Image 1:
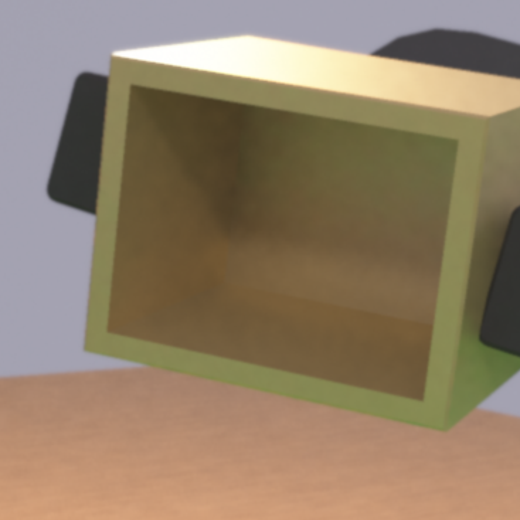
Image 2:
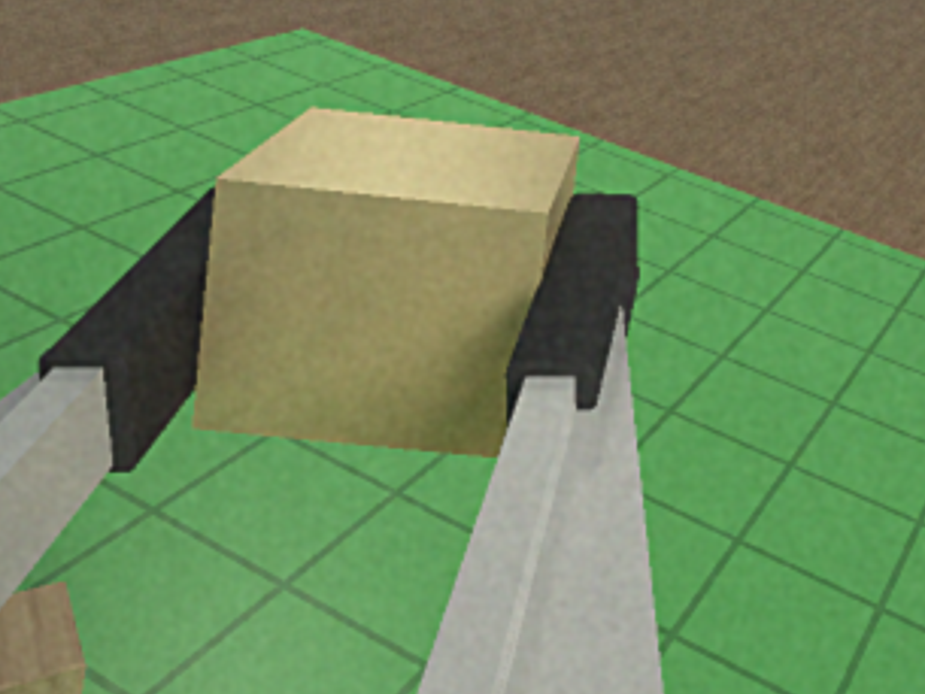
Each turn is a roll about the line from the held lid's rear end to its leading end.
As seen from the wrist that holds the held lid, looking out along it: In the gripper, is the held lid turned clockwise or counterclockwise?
clockwise
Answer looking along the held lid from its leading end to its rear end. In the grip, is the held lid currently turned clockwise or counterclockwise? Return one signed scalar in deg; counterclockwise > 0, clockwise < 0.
6
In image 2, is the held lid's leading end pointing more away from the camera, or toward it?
away
